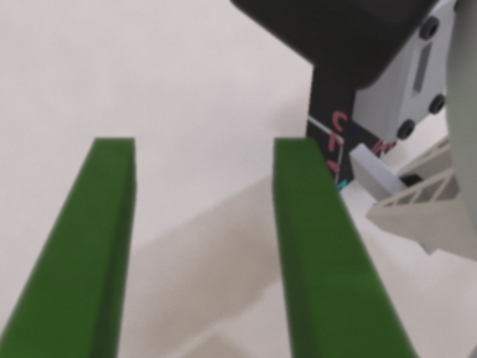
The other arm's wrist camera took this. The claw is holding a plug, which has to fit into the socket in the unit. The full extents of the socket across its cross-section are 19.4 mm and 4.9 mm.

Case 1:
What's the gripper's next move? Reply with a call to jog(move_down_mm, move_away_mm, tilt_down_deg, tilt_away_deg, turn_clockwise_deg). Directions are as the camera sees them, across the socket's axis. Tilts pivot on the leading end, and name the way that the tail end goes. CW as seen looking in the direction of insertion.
jog(-29.2, 4.3, -9, -2, 22)
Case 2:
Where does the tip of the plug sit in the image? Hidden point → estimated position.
(357, 161)
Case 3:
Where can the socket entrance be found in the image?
(421, 71)
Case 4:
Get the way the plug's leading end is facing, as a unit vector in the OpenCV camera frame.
[-0.60, -0.66, 0.45]
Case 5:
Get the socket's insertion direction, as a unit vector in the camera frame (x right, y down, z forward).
[-0.69, -0.53, 0.50]
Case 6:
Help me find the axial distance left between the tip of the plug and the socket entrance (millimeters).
1.1 mm
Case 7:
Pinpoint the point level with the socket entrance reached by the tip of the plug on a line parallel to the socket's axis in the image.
(354, 158)
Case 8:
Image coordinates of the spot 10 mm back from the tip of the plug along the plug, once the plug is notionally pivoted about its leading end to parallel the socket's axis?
(387, 181)
